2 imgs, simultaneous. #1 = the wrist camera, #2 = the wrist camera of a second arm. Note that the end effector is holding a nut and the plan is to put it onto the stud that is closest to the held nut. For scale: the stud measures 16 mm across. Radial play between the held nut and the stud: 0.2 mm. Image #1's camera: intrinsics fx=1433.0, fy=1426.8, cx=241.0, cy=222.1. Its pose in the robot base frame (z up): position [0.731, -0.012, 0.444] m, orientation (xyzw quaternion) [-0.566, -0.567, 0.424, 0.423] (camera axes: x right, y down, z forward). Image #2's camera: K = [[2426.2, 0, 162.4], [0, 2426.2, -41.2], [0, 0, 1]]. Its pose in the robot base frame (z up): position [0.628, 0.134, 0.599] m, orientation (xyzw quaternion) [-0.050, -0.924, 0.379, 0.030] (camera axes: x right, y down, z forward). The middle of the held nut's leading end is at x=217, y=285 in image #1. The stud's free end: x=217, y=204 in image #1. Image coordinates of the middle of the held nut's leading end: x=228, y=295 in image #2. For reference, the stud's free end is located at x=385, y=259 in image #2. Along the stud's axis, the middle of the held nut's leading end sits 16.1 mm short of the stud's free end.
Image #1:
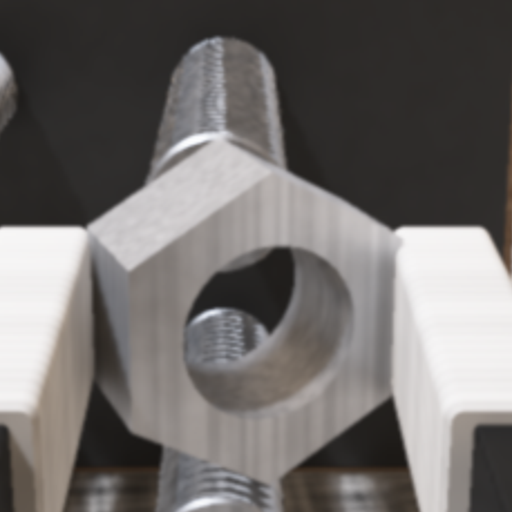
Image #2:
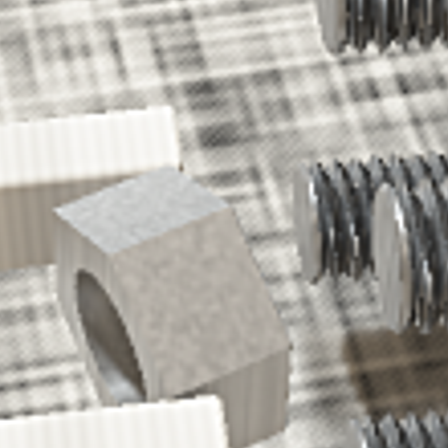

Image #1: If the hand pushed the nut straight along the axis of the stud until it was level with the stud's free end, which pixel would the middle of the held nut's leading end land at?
x=220, y=236
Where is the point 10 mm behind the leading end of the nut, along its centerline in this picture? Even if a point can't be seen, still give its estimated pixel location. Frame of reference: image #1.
x=255, y=320
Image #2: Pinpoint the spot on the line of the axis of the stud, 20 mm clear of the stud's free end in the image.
x=191, y=275
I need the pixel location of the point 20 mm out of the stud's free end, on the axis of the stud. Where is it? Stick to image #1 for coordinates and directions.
x=214, y=262
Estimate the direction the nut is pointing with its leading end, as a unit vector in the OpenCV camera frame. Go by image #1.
[-0.36, -0.28, 0.89]
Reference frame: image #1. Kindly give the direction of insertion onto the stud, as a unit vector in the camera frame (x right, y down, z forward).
[0.00, -0.28, 0.96]
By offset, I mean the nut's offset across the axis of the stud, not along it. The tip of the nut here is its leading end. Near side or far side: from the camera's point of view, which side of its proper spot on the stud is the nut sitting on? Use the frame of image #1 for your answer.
Far side
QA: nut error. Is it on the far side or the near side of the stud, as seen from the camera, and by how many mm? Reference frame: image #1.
Far side, 3.5 mm
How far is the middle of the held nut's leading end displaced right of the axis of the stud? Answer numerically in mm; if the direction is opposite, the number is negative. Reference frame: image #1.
+0.4
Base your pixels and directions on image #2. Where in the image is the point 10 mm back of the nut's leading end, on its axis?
x=141, y=331
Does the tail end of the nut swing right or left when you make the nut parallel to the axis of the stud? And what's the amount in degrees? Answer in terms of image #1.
21 degrees left
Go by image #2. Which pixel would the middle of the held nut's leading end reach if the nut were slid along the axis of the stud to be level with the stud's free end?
x=383, y=282
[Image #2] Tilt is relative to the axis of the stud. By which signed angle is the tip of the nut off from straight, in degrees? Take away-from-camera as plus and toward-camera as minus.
+12°
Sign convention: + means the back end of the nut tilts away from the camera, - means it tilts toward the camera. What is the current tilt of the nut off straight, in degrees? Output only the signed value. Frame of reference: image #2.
-12
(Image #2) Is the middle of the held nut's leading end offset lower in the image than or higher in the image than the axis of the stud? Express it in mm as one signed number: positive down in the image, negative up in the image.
+2.3
